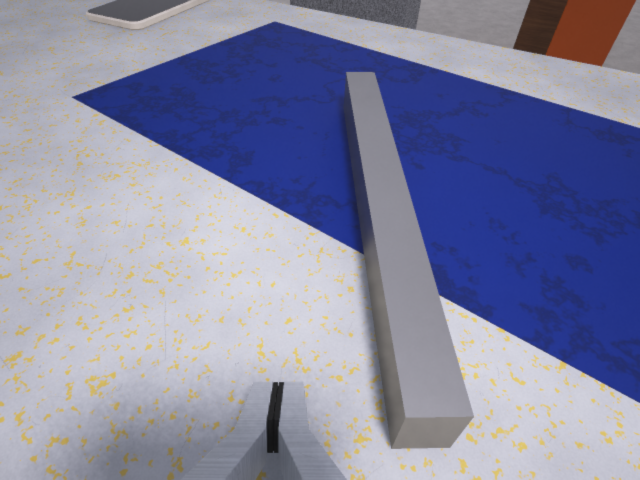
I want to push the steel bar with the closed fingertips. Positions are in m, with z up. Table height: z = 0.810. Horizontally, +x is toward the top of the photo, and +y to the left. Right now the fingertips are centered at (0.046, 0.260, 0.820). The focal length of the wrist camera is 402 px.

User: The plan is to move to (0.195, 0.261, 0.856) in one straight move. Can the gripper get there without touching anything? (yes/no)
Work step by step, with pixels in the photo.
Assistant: Path of the gripper's tip: (278, 396) to (293, 100)
Height above the table: 0.010 m to 0.046 m
Nothing is in the way.
Answer: yes
